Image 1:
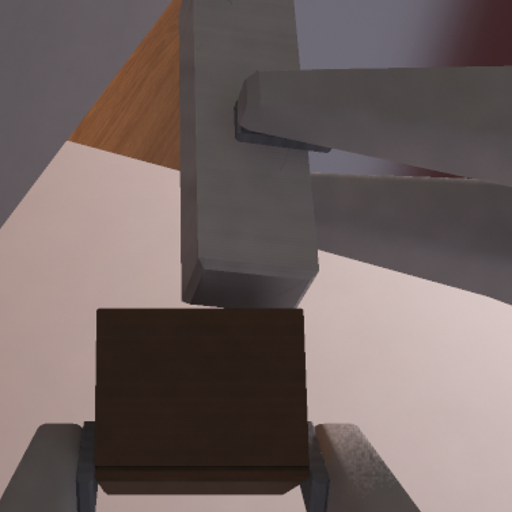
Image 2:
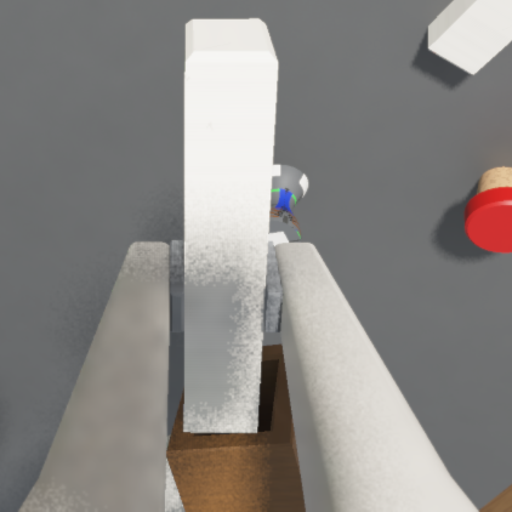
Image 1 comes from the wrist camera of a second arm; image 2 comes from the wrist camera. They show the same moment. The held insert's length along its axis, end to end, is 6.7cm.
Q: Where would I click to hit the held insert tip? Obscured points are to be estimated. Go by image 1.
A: (248, 292)
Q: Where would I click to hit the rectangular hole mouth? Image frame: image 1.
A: (196, 328)
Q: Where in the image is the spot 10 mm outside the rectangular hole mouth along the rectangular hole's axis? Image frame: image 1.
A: (195, 266)
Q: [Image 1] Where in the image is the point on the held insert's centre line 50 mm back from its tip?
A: (236, 57)
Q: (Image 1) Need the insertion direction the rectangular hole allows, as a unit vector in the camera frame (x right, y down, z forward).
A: [0.00, 0.97, -0.22]
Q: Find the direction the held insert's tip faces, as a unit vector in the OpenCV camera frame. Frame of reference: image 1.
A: [-0.01, 0.88, -0.47]
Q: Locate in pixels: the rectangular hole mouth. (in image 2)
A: (237, 393)
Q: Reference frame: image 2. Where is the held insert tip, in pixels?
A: (218, 399)
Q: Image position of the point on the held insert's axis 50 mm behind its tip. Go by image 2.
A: (225, 144)
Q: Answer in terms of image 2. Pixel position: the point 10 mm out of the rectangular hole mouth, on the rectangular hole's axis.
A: (224, 350)
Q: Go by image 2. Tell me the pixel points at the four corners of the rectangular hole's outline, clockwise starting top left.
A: (209, 362), (278, 356), (269, 428), (192, 433)
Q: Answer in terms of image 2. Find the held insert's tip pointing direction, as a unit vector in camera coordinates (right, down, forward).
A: [0.01, 0.90, 0.45]
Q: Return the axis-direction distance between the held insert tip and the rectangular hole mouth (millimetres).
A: 5 mm
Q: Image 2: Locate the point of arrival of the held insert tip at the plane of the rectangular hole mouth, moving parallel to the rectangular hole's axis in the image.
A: (225, 422)
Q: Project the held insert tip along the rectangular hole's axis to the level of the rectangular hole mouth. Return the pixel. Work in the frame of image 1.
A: (249, 326)
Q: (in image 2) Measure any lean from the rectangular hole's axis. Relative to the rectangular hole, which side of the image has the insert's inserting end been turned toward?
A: Left
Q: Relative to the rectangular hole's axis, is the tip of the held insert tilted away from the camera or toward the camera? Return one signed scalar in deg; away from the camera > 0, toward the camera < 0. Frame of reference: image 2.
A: 5
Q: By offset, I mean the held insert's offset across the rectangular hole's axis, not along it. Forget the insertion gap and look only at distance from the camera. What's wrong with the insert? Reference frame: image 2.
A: Too close to the camera.
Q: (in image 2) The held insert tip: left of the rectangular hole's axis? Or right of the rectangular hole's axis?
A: left
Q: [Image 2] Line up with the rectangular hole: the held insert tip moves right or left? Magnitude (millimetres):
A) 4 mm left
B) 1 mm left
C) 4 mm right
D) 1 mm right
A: C
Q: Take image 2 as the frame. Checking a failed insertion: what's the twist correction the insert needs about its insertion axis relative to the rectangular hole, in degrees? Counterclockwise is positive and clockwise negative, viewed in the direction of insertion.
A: -10°
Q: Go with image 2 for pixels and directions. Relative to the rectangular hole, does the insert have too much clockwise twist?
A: No.
